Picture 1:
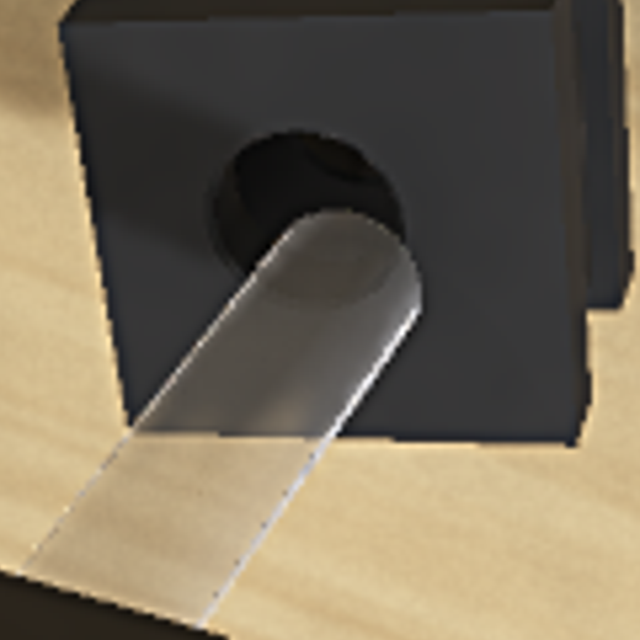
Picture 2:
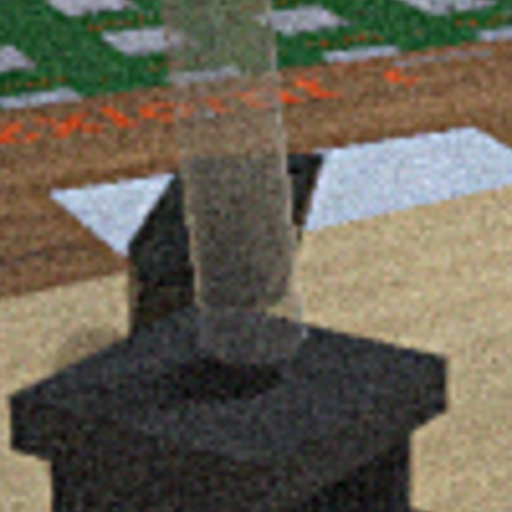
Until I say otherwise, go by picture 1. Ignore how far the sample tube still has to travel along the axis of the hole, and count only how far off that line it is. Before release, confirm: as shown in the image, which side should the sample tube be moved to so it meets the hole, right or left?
Left
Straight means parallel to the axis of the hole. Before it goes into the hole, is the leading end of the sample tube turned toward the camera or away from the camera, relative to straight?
toward
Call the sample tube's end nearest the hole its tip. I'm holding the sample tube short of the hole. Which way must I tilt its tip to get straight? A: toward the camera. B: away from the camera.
B
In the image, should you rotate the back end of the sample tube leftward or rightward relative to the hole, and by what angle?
Rightward, 6°
